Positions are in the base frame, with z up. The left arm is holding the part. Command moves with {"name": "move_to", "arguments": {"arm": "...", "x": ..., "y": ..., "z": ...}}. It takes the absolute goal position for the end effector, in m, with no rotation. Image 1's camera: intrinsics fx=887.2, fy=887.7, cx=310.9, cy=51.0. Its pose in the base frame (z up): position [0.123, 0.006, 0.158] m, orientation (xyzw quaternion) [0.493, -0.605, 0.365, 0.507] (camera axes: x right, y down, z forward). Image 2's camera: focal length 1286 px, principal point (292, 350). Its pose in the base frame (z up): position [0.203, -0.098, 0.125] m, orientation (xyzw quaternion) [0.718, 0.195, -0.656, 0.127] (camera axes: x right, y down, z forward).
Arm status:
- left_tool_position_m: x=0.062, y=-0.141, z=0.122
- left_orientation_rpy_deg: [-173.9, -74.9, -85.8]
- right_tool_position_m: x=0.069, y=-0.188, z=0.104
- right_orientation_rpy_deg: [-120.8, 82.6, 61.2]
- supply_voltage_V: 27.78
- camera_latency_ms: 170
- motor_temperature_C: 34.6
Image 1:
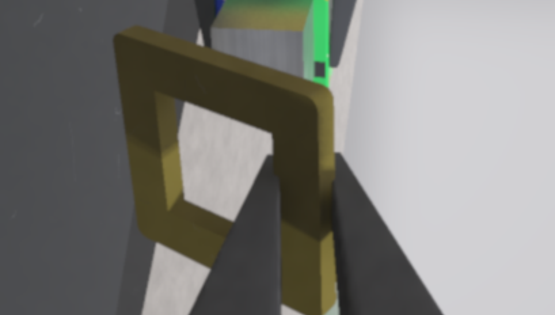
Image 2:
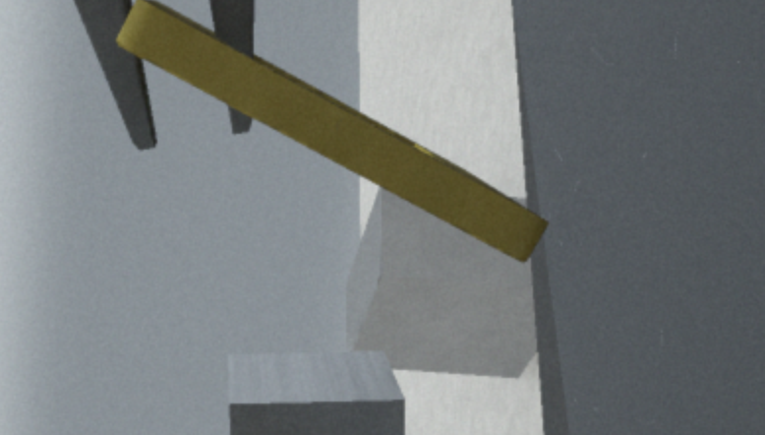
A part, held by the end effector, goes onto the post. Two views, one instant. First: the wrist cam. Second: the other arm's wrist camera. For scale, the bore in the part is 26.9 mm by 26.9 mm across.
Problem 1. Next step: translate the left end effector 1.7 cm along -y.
{"name": "move_to", "arguments": {"arm": "left", "x": 0.062, "y": -0.158, "z": 0.122}}
